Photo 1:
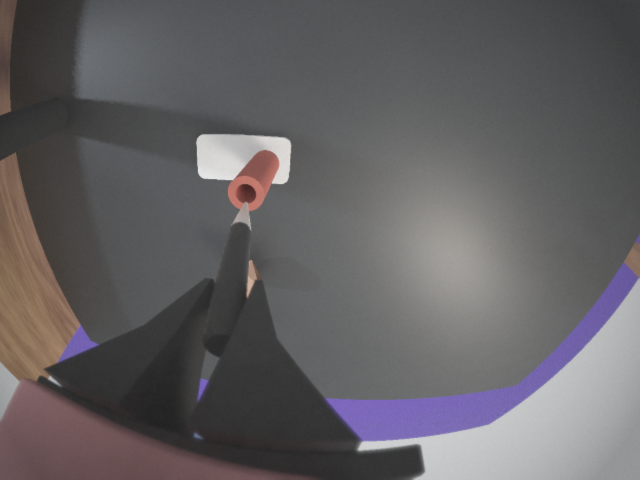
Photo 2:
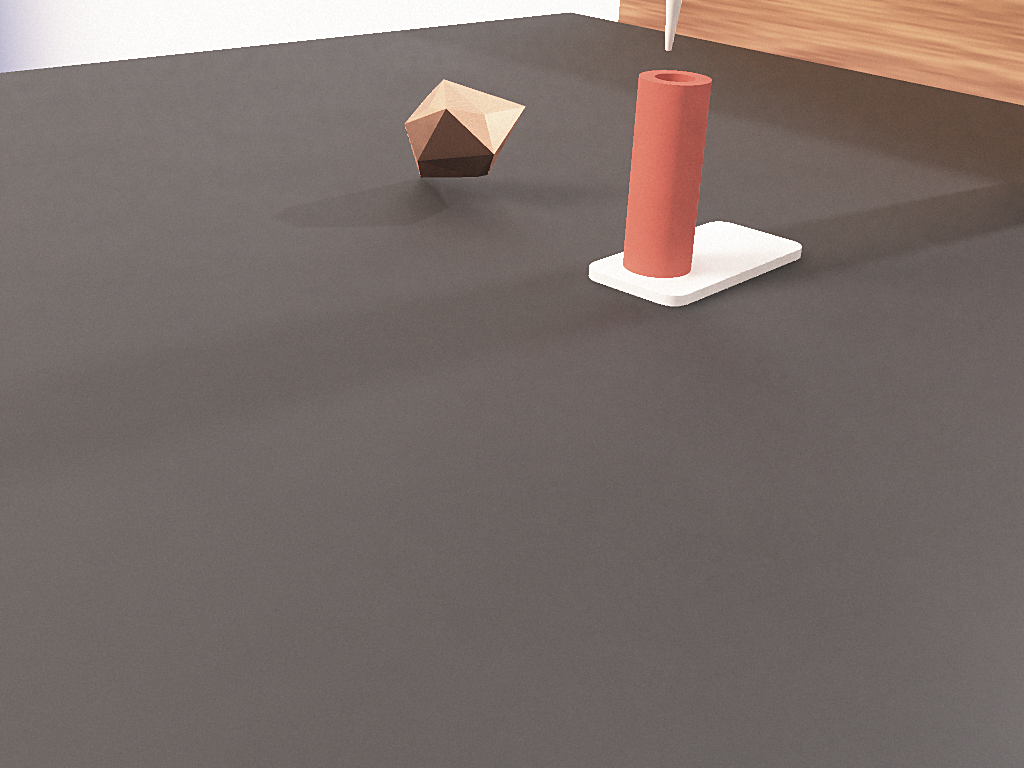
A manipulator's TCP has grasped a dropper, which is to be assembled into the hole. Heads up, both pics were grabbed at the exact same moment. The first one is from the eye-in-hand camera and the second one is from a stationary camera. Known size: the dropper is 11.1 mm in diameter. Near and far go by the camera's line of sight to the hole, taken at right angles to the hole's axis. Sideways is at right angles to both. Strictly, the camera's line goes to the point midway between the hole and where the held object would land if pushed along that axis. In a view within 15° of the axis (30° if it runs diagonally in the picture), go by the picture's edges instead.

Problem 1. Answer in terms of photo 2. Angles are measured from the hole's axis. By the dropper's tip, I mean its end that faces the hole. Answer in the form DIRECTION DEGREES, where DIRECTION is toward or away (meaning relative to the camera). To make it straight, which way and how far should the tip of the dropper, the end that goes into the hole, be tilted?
toward 14
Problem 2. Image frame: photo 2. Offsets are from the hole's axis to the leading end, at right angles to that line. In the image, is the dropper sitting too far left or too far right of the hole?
Left
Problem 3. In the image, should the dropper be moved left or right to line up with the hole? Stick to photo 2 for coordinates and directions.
Right
